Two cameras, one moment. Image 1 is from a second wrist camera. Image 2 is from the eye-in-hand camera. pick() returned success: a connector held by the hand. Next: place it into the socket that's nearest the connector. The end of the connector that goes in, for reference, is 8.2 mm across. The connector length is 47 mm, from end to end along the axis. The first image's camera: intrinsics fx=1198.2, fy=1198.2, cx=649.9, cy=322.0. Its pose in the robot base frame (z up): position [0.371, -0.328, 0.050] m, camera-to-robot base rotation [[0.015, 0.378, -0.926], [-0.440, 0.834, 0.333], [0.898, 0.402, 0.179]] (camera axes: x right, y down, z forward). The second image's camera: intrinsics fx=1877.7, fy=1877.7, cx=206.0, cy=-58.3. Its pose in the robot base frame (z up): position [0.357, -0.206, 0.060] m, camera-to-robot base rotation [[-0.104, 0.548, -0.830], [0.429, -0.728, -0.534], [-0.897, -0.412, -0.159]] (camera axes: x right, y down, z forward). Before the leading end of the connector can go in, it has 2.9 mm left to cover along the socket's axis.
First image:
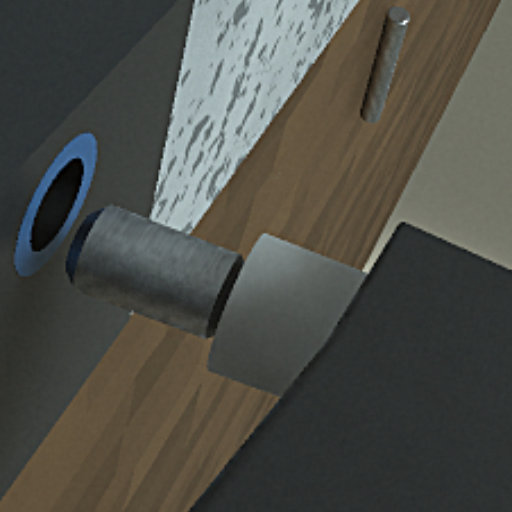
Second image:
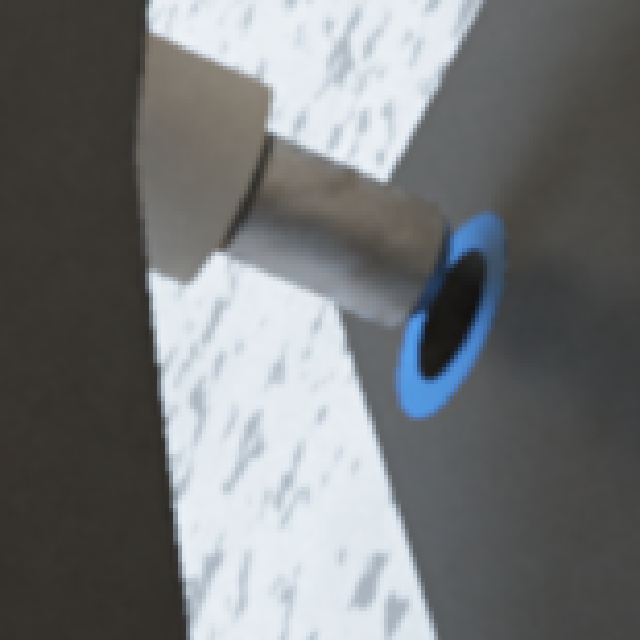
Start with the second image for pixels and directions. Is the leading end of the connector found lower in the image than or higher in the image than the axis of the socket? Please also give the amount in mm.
1.8 mm higher
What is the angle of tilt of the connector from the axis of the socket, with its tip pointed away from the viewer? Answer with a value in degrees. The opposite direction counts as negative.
-3
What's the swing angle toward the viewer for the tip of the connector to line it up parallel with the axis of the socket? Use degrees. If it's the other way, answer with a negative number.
-3
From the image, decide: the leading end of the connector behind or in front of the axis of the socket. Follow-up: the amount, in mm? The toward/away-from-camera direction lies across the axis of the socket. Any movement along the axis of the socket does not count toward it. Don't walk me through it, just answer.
1.7 mm in front
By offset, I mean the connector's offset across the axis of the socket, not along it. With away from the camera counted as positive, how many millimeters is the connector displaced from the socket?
-1.7 mm
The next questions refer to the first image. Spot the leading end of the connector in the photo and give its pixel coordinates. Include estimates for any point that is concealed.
(80, 242)
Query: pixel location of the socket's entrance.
(56, 204)
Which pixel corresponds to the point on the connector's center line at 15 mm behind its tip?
(248, 305)
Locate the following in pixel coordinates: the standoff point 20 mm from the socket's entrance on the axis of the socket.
(277, 298)
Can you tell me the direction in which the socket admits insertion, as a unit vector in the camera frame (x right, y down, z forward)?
[-0.90, -0.40, -0.18]
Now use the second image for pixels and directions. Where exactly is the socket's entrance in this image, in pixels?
(451, 314)
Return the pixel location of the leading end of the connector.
(431, 273)
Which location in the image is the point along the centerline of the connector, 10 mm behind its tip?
(285, 209)
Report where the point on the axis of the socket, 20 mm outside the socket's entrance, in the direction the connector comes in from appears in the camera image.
(165, 189)
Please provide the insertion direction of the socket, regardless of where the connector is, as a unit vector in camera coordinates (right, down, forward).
[0.90, 0.41, 0.16]
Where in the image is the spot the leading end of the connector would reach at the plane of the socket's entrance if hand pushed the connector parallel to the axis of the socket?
(471, 290)
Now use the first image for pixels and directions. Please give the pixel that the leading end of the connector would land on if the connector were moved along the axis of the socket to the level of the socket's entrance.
(48, 229)
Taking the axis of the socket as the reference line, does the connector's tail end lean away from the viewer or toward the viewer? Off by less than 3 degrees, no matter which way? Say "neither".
neither
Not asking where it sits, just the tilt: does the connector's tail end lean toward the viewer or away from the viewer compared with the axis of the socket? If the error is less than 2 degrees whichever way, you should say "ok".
ok
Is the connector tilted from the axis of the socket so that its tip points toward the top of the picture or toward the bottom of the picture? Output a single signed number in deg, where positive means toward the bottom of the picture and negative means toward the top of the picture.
2
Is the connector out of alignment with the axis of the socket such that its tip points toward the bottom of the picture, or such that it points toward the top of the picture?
Down
